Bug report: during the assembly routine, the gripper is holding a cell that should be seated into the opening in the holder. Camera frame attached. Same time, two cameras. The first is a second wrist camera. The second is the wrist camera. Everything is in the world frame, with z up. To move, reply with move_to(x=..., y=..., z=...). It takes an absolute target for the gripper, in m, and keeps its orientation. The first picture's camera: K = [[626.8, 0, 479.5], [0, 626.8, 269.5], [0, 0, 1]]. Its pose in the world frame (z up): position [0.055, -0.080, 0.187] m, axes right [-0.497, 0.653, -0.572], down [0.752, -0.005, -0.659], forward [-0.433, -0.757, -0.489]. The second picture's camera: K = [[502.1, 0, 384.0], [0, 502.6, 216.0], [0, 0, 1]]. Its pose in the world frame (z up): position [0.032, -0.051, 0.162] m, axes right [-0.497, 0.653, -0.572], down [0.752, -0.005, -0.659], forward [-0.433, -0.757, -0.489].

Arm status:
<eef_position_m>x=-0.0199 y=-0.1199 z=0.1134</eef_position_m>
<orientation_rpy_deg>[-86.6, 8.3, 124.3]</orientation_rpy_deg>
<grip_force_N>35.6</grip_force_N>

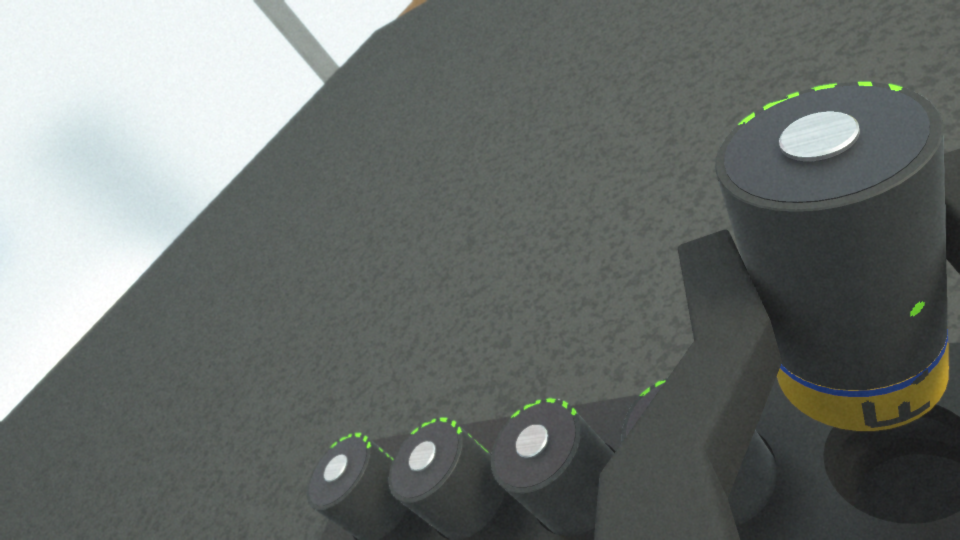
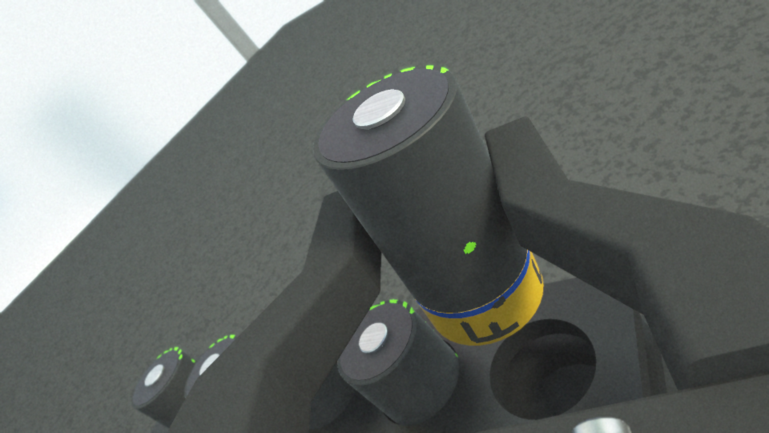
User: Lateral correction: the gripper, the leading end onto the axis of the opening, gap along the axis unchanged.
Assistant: move_to(x=-0.0190, y=-0.1194, z=0.1134)

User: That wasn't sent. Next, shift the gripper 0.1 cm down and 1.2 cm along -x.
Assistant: move_to(x=-0.0319, y=-0.1199, z=0.1124)

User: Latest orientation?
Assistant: [-86.6, 8.3, 124.3]
